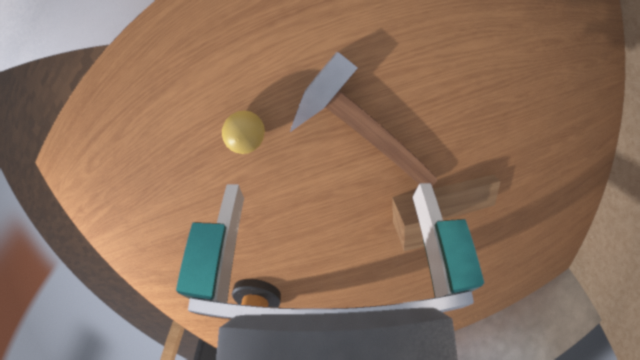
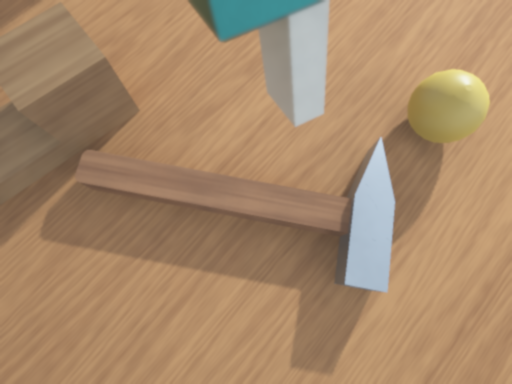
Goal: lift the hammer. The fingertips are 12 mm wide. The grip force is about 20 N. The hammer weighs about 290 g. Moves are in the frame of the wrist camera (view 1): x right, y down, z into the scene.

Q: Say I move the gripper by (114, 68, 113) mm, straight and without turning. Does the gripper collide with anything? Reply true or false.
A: false

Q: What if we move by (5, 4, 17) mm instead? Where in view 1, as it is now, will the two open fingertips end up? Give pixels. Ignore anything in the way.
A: (259, 197) and (412, 196)

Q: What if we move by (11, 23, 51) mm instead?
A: (280, 219) and (402, 217)

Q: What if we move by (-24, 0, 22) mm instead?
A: (216, 189) and (364, 188)

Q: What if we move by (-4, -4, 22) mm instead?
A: (247, 181) and (396, 181)

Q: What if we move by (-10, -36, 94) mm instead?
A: (265, 146) and (364, 145)

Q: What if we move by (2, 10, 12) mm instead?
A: (252, 208) and (411, 206)

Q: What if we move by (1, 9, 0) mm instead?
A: (244, 208) and (418, 206)

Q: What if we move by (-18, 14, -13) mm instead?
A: (198, 220) and (389, 222)
